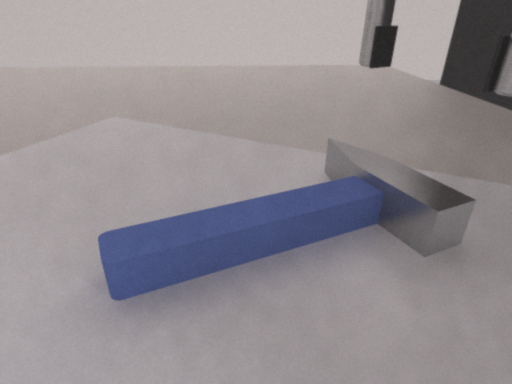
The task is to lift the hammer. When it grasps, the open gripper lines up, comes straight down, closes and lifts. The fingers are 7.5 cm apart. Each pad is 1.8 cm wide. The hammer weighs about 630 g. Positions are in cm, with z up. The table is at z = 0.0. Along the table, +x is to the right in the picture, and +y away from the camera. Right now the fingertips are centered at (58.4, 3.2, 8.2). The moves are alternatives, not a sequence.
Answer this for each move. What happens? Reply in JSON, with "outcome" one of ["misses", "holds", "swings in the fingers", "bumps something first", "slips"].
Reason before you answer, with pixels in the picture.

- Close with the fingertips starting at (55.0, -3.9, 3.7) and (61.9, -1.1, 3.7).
Open fingertips: (399, 204) and (507, 179)
Their height above the table: 3.7 cm
Way in: clear.
Between the pads: nothing. They close 0.8 cm short of it.
Answer: {"outcome": "misses"}

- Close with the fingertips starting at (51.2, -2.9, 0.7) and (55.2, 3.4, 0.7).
Open fingertips: (309, 241) and (355, 187)
Their height above the table: 0.7 cm
Way in: a finger hits the hammer at (348, 155).
Answer: {"outcome": "bumps something first"}

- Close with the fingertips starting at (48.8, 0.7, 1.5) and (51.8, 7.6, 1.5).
Open fingertips: (264, 195) and (301, 153)
Their height above the table: 1.5 cm
Way in: a finger hits the hammer at (271, 194).
Answer: {"outcome": "bumps something first"}

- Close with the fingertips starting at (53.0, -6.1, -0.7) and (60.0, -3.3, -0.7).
Open fingertips: (355, 306) and (469, 267)
Their height above the table: -0.7 cm
Way in: a finger hits the table at (369, 310).
Answer: {"outcome": "bumps something first"}
